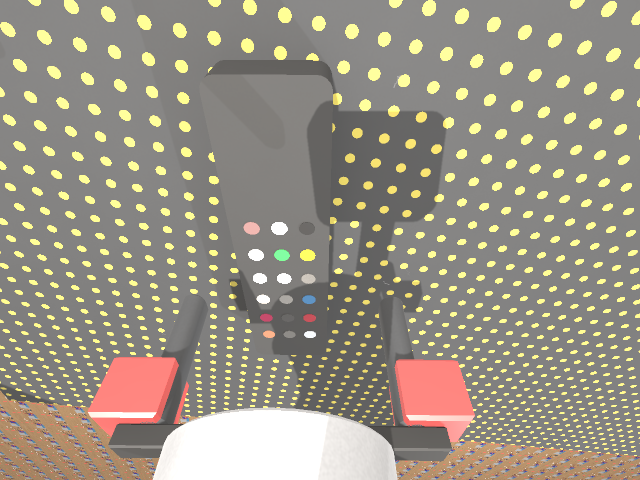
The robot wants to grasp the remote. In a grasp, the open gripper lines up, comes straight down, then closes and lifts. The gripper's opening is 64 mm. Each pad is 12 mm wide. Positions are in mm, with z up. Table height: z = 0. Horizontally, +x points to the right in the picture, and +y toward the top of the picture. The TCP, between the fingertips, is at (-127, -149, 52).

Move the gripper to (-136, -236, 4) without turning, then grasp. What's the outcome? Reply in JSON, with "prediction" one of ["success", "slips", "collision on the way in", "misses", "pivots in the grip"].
{"prediction": "success"}

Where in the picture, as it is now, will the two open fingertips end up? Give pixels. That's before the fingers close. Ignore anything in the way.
(241, 328) and (340, 329)

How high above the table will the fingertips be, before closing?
4 mm
